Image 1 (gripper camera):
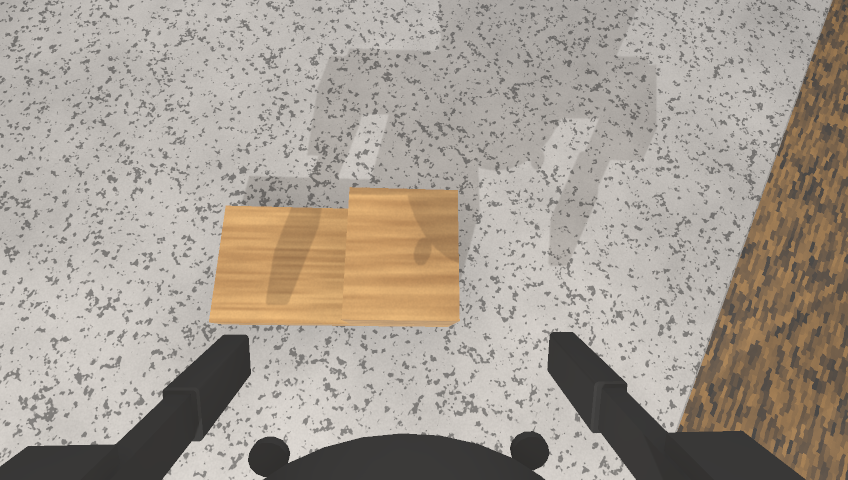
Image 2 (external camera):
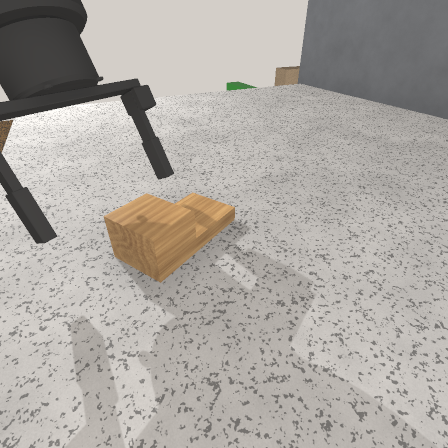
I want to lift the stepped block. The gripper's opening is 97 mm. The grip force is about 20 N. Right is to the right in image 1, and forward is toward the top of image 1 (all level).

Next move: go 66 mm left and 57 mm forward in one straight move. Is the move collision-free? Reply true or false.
false
